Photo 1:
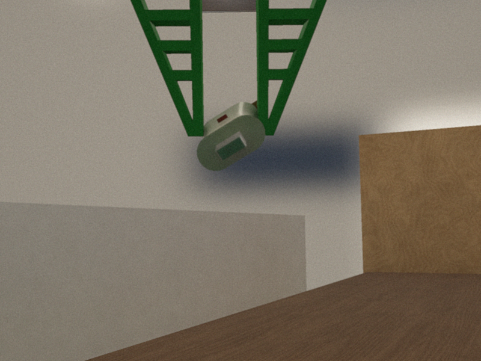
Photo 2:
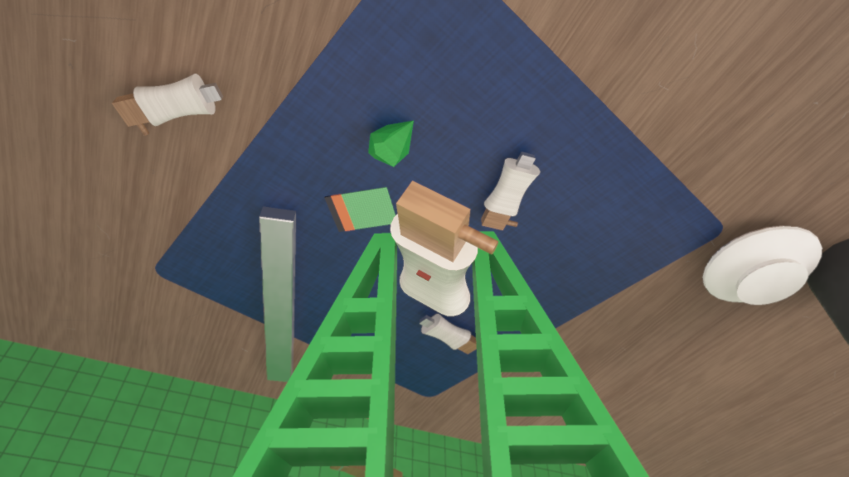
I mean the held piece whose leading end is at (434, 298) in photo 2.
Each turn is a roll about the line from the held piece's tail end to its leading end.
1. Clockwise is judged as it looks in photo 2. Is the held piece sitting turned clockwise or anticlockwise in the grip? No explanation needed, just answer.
clockwise

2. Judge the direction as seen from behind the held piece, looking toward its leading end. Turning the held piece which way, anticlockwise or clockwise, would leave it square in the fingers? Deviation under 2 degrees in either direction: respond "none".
anticlockwise

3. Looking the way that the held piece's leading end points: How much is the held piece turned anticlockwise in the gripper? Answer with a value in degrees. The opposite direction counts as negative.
-31

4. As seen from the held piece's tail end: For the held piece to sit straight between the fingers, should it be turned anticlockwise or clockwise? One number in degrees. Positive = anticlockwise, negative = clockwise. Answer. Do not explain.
31

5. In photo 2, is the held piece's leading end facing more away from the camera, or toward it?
away
